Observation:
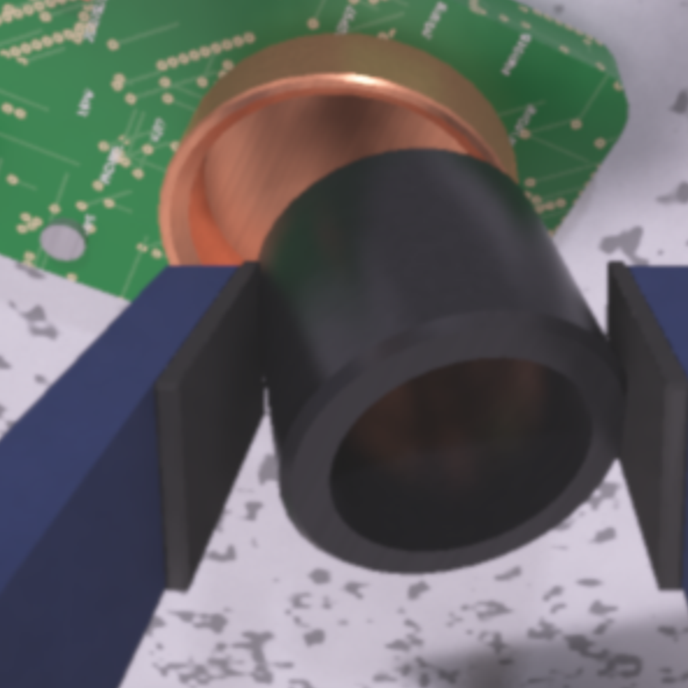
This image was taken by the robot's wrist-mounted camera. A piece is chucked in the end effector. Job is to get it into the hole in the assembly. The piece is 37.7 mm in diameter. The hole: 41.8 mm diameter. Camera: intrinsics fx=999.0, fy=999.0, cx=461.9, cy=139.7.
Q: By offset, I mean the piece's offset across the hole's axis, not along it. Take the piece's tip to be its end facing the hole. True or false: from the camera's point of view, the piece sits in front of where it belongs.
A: True
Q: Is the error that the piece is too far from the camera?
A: No
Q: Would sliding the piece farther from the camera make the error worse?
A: No
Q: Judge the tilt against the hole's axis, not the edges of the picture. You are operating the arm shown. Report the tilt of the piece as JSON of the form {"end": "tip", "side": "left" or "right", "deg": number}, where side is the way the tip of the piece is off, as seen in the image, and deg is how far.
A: {"end": "tip", "side": "left", "deg": 15}
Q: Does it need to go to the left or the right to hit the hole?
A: left
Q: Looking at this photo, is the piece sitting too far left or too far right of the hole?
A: It's sitting too far right.
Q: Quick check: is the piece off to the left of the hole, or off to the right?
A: It's off to the right.
